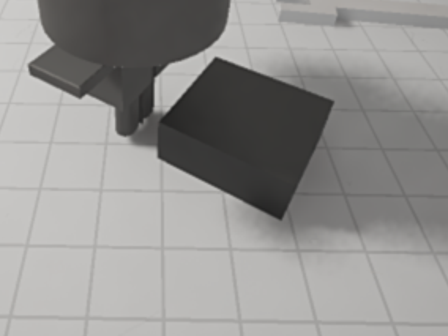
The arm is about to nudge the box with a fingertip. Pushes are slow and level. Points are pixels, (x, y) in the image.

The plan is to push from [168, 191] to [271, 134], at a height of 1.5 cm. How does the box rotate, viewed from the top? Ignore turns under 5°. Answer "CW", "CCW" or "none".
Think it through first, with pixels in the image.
In the image, it goes mostly right.
The center of mass is at [245, 129].
The push's line passes below the center of mass.
Pushing right, below the center of mass, turns it counterclockwise.
Answer: CCW
